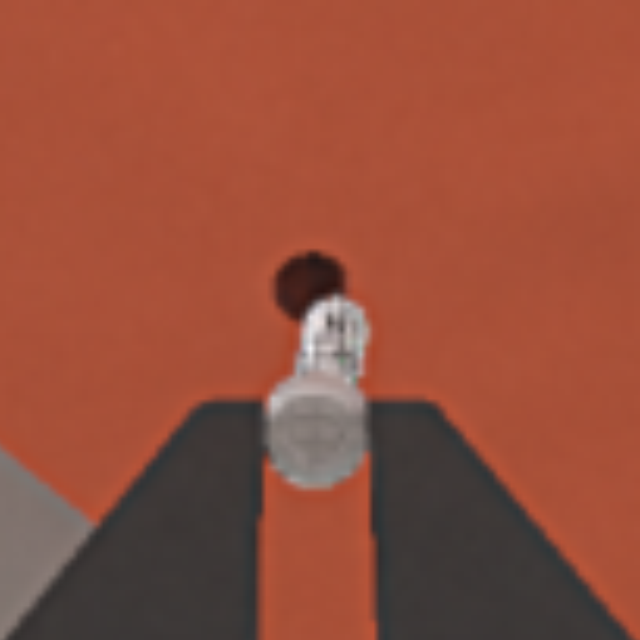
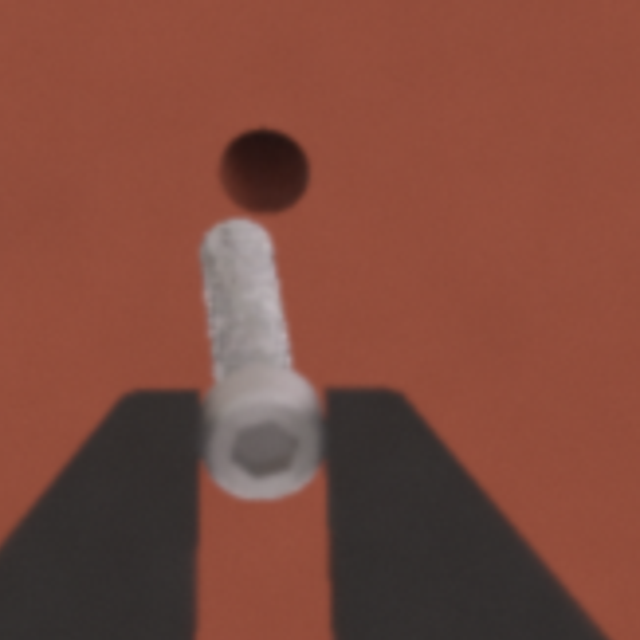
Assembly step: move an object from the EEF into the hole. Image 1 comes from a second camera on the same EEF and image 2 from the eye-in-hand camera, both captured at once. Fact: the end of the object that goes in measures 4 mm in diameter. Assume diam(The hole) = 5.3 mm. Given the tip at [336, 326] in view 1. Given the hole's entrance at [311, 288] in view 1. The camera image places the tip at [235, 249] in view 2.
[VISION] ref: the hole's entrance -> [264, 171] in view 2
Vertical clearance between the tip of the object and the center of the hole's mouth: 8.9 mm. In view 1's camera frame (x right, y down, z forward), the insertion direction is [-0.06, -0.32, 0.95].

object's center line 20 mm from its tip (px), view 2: [263, 443]
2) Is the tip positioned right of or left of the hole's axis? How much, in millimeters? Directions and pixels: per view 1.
right, 1.3 mm
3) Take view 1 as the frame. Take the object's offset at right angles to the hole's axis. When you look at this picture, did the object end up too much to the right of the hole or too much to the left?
right
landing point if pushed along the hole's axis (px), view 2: [245, 190]
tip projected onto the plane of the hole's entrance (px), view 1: [327, 271]
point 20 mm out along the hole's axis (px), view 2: [243, 311]
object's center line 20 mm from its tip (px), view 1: [315, 435]
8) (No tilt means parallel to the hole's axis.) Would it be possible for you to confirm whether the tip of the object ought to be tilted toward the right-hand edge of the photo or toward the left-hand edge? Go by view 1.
It ought to be tilted toward the left-hand edge.
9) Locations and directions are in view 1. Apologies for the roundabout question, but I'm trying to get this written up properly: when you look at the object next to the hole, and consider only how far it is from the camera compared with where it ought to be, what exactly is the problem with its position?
It's too close to the camera
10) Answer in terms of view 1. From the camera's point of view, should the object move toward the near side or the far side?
Toward the far side.
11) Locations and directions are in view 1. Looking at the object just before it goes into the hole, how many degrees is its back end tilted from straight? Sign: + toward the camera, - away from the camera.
+7°
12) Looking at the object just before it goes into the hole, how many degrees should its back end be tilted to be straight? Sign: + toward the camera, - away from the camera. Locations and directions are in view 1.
-7°
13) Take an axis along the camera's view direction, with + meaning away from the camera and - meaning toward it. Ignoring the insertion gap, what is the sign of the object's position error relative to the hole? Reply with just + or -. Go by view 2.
+
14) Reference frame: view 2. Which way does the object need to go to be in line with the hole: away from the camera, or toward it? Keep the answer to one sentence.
It needs to go toward the camera.
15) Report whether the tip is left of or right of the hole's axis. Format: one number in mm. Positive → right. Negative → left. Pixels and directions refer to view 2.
-0.9
